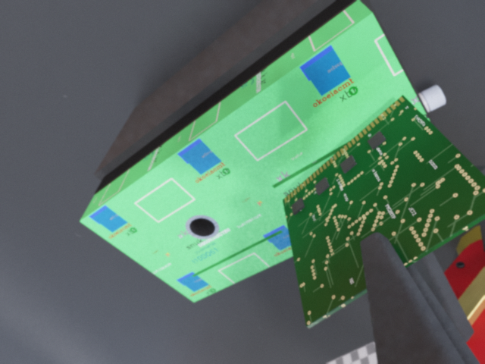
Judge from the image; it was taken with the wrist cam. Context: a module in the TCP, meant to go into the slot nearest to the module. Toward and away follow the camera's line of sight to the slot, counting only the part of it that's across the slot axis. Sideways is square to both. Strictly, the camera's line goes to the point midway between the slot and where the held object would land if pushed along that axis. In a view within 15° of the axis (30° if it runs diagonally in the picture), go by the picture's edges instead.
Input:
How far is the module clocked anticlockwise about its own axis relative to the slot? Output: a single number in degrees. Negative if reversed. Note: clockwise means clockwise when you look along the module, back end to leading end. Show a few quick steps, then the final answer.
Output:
Across its leading end, its midline runs from (285, 198) to (401, 98)
Matched to the slot, that would run from (276, 191) to (409, 108)
So it's rolled about 11° anticlockwise
So: 11
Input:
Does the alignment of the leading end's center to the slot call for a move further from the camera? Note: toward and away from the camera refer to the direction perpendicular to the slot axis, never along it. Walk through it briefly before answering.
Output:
Leading end at (338, 152), slot at (332, 152)
Gap along the axis ≈ 10.4 mm
Pushed straight in, it lands at (334, 140)
Its miss has a component of 11.4 px nearer to the camera
Scale that way ≈ 1.81 px/mm
Offset = 11.4 / 1.81 = 6.3 mm
So: yes
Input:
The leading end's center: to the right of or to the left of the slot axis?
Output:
right
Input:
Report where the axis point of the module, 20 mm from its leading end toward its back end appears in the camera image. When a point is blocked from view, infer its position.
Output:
(350, 179)
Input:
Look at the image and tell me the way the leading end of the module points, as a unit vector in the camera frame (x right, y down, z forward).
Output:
[-0.03, -0.58, 0.81]
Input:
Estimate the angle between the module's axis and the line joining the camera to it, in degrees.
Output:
35
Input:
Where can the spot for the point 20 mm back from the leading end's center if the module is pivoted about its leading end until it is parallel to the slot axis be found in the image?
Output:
(347, 181)
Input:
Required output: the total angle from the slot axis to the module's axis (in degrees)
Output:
4
